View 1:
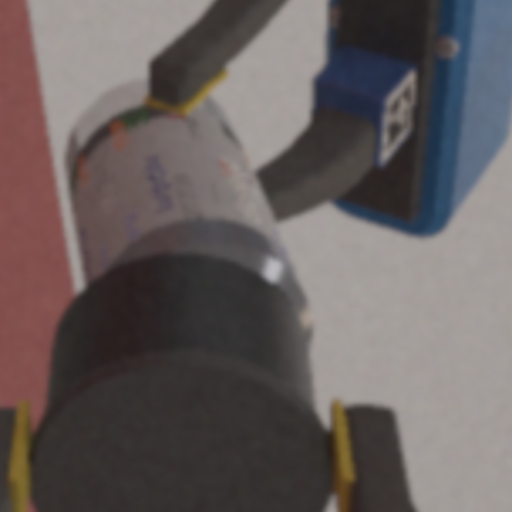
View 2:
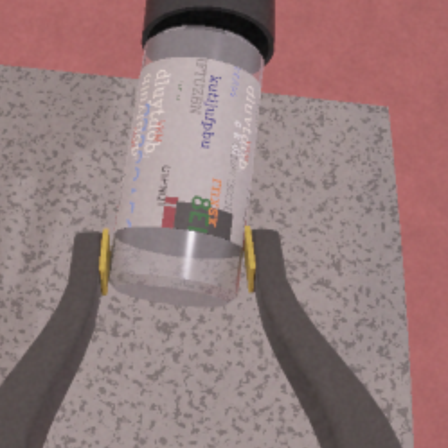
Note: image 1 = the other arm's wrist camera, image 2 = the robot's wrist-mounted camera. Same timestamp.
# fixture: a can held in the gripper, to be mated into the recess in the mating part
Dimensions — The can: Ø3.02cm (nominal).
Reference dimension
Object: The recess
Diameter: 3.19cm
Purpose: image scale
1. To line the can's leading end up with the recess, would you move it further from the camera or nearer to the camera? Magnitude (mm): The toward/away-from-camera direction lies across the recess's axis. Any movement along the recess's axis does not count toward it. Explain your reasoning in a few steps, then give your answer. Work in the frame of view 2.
View 2: leading end at (205, 50), recess at (207, 46)
View 1: leading end at (208, 348), recess at (180, 361)
Let g be the gap along the axis, d the offset away from view 2's camera, and s the offset to the right in view 2
s ≈ -0.7 mm
In view 2 it looks 1.0 mm out along the axis: 0.82 g + 0.57 d = 1.0
In view 1 it looks 3.8 mm across the axis (right is positive): -1.0 d - 0.01 s = 3.8
Solving: g = 3.9 mm, d = -3.8 mm
So: further, 3.8 mm

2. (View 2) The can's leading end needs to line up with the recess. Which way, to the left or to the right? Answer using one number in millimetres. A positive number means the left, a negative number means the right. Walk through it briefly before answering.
Leading end at (205, 50), recess at (207, 46)
Gap along the axis ≈ 3.9 mm
Pushed straight in, it lands at (205, 38)
Its miss has a component of 2.7 px to the left
Scale that way ≈ 3.88 px/mm
Offset = 2.7 / 3.88 = 0.7 mm
So: -0.7

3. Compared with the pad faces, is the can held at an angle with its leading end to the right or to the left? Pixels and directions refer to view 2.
right

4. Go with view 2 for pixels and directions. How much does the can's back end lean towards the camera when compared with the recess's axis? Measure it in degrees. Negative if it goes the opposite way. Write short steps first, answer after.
Leading end at (205, 50)
50 mm back along its center line: (178, 242)
If it were straight, that would be at (193, 235)
The difference has a component of 10.8 px further from the camera
At about 1.55 px/mm, that's 10.8 / 1.55 = 7.0 mm
Its back end leans asin(7.0 / 50) = 8° that way, so its leading end points nearer to the camera
So: -8
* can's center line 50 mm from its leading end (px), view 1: (160, 187)
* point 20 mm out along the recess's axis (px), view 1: (179, 279)
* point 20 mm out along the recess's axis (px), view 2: (203, 113)
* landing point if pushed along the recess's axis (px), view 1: (208, 365)
